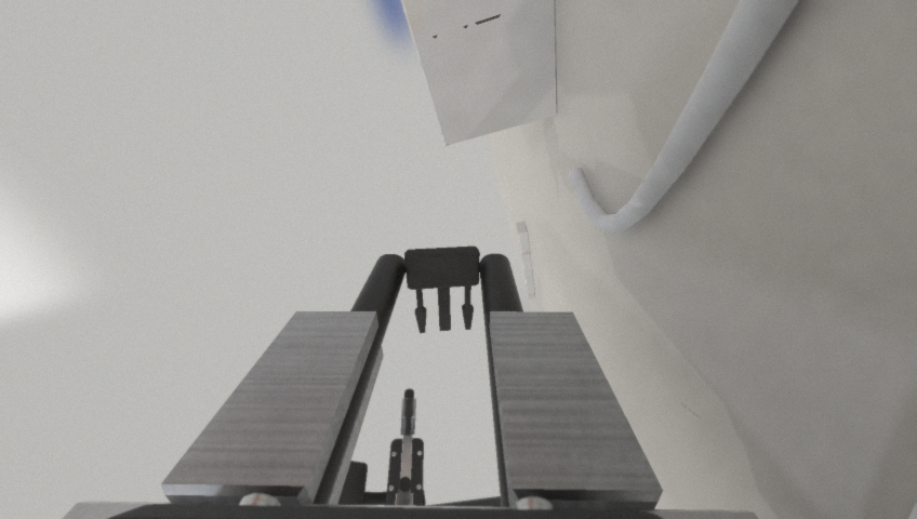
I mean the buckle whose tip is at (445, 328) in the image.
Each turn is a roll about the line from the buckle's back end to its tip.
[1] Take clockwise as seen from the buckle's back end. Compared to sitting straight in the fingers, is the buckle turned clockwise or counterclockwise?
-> counterclockwise
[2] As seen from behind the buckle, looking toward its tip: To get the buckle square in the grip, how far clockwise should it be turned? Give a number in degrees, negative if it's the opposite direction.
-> 6.5
